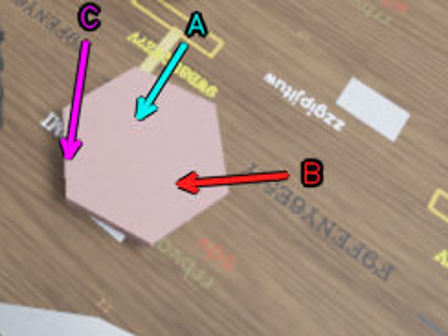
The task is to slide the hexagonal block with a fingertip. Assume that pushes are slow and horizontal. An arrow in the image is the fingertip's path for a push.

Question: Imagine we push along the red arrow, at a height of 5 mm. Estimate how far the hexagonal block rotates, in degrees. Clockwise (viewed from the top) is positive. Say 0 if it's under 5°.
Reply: 9
